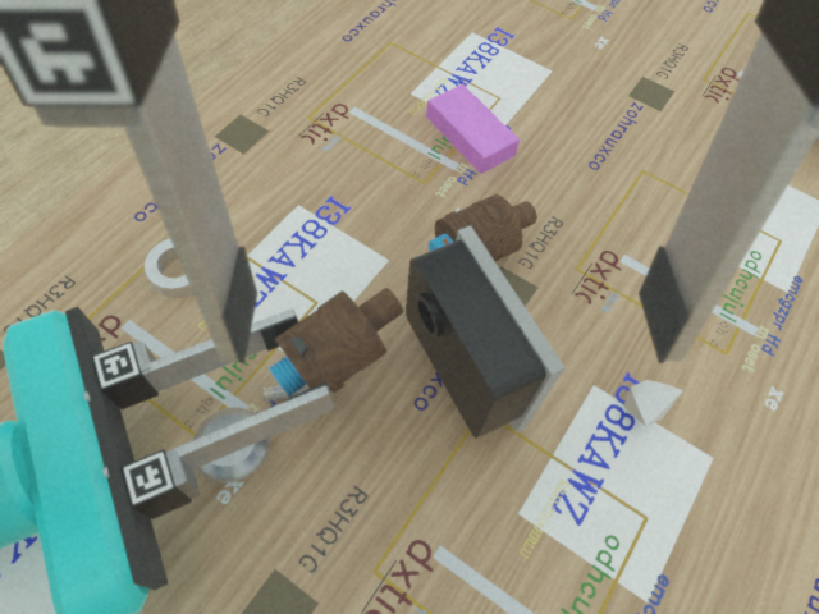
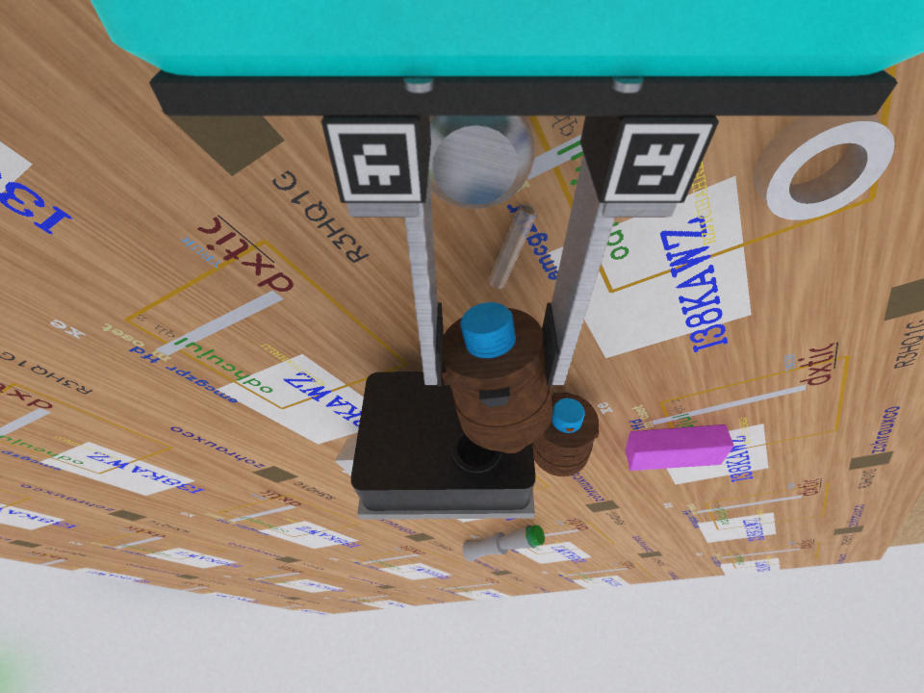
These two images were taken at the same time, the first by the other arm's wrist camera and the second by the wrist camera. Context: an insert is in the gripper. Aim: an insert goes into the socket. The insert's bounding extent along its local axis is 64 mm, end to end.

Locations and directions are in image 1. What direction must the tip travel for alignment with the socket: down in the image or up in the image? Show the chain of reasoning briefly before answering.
Tip at (395, 299), socket at (426, 316)
Gap along the axis ≈ 8.9 mm
Pushed straight in, it lands at (412, 292)
Its miss has a component of 27.7 px up in the image
Scale that way ≈ 2.18 px/mm
Offset = 27.7 / 2.18 = 12.7 mm
=> down
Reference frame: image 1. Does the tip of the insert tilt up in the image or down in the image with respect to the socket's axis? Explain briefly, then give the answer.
Tip at (395, 299)
50 mm back along its center line: (305, 363)
If it were straight, that would be at (293, 341)
The difference has a component of 25.1 px down in the image
At about 2.26 px/mm, that's 25.1 / 2.26 = 11.1 mm
Its back end leans asin(11.1 / 50) = 13° that way, so its tip points up in the image
=> up
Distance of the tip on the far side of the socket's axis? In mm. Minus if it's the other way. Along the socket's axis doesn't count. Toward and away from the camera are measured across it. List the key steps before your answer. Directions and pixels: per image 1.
Image 1: tip at (395, 299), socket at (426, 316)
Image 2: tip at (511, 439), socket at (476, 448)
Let g be the gap along the axis, d the offset away from image 1's camera, and s the offset downward in image 1
s ≈ -12.7 mm
In image 1 it looks 10.0 mm out along the axis: 0.96 g + 0.27 d + 0.01 s = 10.0
In image 2 it looks 3.6 mm out along the axis: 0.43 g + 0.82 d + 0.38 s = 3.6
Solving: g = 9.0 mm, d = 5.6 mm
=> 5.6
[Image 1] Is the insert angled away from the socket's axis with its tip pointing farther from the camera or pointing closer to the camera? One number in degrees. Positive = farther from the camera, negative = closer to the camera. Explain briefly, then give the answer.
If it were straight, the insert would be seen about 76° from end-on
It's seen about 80° from end-on
Its back end leans 80 - 76 = 4° farther from the camera, so its tip points closer to the camera
=> -4
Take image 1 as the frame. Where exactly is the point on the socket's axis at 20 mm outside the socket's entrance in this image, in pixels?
(386, 333)
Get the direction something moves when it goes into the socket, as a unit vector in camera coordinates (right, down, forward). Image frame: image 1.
[0.89, -0.37, 0.26]
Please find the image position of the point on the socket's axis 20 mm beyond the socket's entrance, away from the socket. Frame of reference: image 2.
(476, 425)
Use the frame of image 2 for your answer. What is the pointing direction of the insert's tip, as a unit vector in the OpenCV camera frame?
[0.19, 0.72, 0.66]
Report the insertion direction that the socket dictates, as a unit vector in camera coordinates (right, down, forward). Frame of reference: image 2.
[0.02, 0.61, 0.79]
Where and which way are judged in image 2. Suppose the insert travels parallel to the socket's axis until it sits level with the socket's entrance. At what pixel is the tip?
(509, 448)
